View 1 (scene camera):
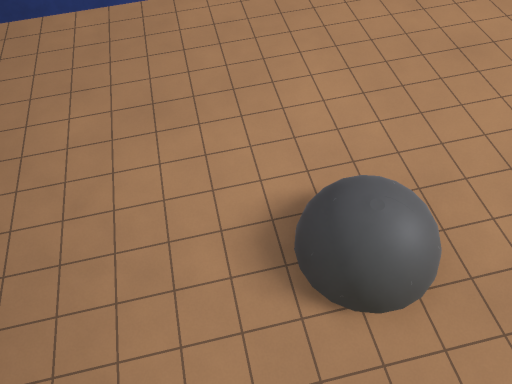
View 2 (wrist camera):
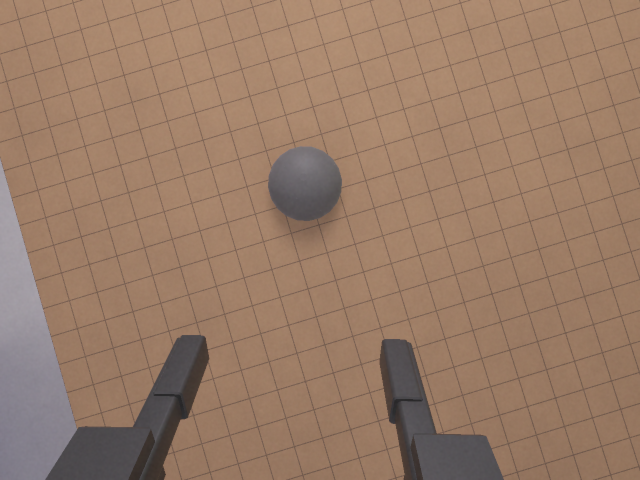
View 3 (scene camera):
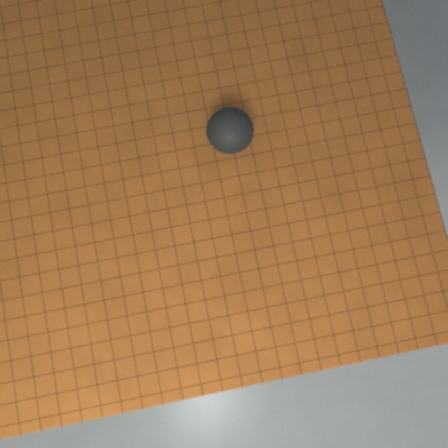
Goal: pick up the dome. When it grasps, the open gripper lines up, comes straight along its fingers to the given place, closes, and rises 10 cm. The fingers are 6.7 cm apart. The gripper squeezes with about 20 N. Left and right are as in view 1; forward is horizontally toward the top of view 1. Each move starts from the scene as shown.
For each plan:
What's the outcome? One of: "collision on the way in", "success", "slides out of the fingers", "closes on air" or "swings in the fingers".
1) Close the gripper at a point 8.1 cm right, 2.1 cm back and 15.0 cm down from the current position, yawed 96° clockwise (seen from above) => slides out of the fingers
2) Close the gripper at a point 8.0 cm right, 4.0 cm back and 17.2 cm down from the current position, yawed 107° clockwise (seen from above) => collision on the way in
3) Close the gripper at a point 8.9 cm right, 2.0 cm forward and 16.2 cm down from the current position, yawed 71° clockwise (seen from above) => slides out of the fingers
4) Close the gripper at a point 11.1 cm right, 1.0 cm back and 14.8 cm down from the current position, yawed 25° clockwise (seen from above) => slides out of the fingers
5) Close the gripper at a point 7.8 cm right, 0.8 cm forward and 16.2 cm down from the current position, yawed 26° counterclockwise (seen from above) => collision on the way in
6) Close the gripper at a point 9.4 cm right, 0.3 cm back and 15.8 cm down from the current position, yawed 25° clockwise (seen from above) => success
